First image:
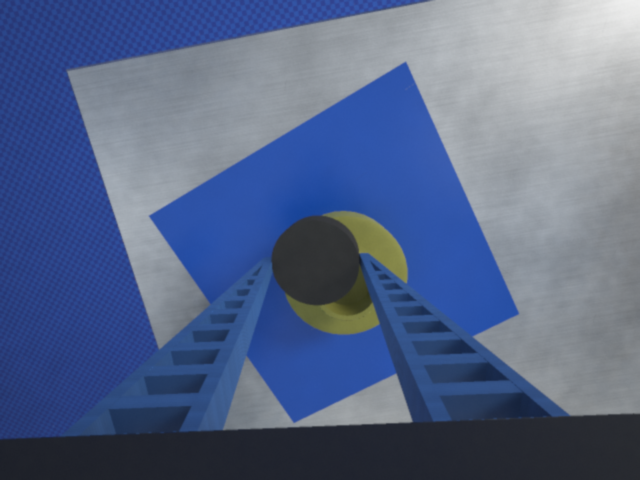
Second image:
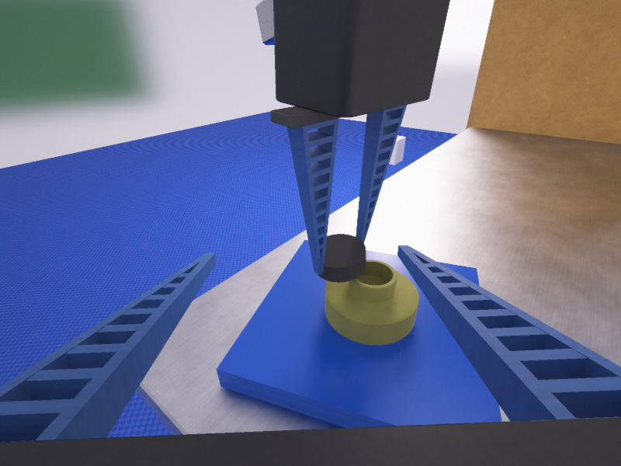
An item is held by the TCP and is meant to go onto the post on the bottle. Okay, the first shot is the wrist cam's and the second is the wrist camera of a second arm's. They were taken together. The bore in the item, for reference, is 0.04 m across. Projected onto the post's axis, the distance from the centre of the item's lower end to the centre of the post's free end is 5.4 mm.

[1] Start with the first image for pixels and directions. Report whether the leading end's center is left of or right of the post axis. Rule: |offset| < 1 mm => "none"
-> left

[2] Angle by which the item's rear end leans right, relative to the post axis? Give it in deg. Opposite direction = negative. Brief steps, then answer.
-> Leading end at (318, 255)
10 mm back along its center line: (316, 260)
If it were straight, that would be at (318, 260)
The difference has a component of 2.7 px left
At about 1.99 px/mm, that's 2.7 / 1.99 = 1.4 mm
Its rear end leans asin(1.4 / 10) = 8° that way, so its leading end points right
So: -8

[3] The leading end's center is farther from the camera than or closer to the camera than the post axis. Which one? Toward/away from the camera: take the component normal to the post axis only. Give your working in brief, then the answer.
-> The first image: leading end at (318, 255), post at (348, 289)
The second image: leading end at (339, 264), post at (372, 272)
Let g be the gap along the axis, d the offset away from the first image's camera, and s the offset to the right in the first image
s ≈ -13.0 mm
In the first image it looks -21.2 mm out along the axis: 0.39 g + 0.92 d + 0.09 s = -21.2
In the second image it looks 3.8 mm out along the axis: 0.8 g - 0.26 d + 0.53 s = 3.8
Solving: g = 5.5 mm, d = -24.1 mm
So: closer
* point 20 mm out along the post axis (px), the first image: (351, 305)
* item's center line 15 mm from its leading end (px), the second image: (338, 250)
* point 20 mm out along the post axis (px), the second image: (374, 252)
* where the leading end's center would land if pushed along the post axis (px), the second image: (339, 269)
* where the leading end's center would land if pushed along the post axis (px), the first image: (318, 252)

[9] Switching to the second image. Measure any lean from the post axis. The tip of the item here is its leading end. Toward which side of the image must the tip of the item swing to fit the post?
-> Left

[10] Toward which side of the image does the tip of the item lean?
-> Right
